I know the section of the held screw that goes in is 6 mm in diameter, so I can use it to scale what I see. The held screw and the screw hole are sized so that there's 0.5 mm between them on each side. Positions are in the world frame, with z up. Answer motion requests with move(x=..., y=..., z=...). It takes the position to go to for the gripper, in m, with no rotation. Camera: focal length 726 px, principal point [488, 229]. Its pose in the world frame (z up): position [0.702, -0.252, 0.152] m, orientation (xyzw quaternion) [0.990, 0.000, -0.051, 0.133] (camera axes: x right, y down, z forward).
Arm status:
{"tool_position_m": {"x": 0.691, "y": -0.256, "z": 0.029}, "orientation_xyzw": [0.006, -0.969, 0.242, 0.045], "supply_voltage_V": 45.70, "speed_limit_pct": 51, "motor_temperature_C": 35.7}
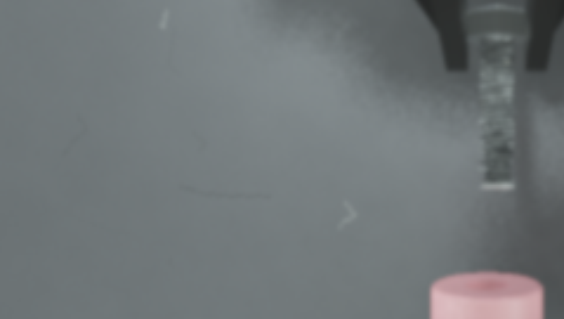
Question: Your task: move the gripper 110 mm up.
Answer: move(x=0.691, y=-0.256, z=0.139)
